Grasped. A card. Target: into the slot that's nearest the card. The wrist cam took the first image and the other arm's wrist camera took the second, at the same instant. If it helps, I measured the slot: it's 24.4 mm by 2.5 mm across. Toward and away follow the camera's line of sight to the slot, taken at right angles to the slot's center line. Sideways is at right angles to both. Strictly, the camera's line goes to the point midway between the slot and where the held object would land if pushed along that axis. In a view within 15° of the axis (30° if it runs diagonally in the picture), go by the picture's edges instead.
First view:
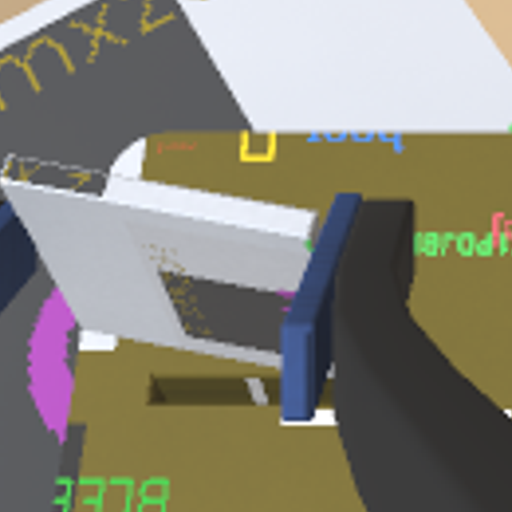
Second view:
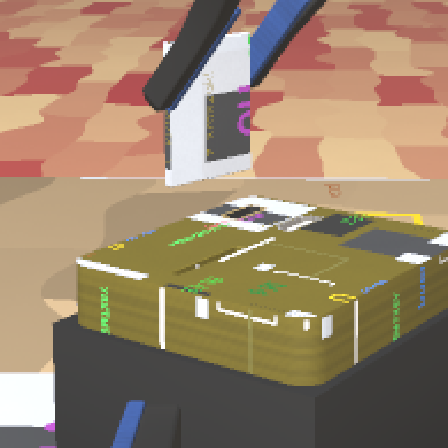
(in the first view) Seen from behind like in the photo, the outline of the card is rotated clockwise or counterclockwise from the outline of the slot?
clockwise
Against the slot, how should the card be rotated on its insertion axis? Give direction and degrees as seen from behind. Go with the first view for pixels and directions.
Anticlockwise 11°
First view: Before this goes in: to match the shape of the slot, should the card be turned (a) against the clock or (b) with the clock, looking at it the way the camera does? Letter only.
a
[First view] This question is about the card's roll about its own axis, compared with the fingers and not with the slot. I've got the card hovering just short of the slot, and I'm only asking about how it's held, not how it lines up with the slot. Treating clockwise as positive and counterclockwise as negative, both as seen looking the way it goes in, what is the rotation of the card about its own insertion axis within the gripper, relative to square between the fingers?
11°
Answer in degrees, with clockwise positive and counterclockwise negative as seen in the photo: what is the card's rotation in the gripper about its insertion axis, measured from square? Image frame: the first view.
+11°
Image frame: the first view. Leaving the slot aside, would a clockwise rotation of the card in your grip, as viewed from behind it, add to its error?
Yes
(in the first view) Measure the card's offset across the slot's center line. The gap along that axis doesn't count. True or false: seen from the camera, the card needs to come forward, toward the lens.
False
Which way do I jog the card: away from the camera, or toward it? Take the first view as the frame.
away
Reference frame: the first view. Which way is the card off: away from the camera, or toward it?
toward
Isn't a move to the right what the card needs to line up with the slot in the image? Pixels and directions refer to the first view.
Yes
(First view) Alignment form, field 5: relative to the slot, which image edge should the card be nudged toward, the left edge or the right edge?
Right edge
